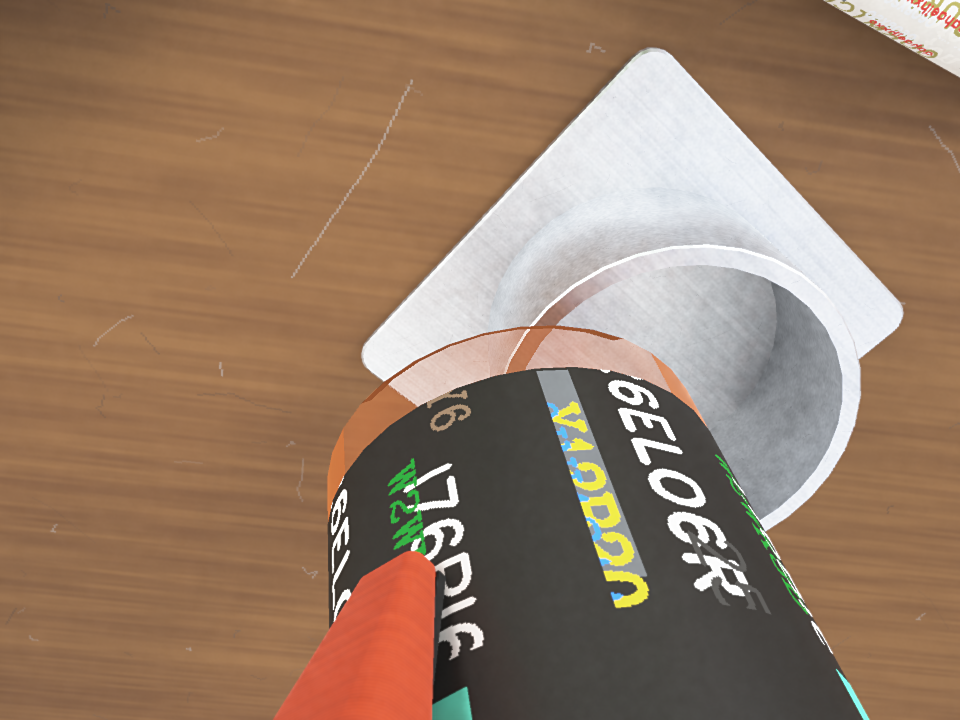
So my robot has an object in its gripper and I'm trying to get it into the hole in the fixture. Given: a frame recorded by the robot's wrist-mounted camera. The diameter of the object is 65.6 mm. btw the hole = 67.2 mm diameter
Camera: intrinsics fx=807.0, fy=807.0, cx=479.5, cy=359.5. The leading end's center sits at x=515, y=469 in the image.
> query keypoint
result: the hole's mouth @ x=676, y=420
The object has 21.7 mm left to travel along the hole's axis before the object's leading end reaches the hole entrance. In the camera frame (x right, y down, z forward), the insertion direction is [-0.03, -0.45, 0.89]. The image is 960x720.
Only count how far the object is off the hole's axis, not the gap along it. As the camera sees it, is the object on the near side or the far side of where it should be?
the near side
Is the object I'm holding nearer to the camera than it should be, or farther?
It's nearer than it should be.
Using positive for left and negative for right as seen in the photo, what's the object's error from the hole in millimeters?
+31.9 mm
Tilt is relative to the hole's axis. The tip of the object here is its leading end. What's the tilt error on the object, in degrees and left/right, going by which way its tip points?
4° left
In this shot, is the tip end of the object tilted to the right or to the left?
It's tilted to the left.
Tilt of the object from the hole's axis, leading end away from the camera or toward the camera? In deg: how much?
13° toward
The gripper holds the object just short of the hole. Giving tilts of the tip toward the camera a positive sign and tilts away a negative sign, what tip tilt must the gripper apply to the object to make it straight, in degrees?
-13°
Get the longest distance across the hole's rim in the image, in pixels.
335
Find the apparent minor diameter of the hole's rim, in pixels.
275
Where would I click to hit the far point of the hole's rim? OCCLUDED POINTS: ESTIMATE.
x=706, y=542
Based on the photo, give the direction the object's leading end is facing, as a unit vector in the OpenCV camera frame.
[-0.16, -0.61, 0.77]
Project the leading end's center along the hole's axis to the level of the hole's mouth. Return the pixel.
x=508, y=407
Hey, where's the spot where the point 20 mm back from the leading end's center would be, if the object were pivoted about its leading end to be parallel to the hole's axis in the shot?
x=523, y=543
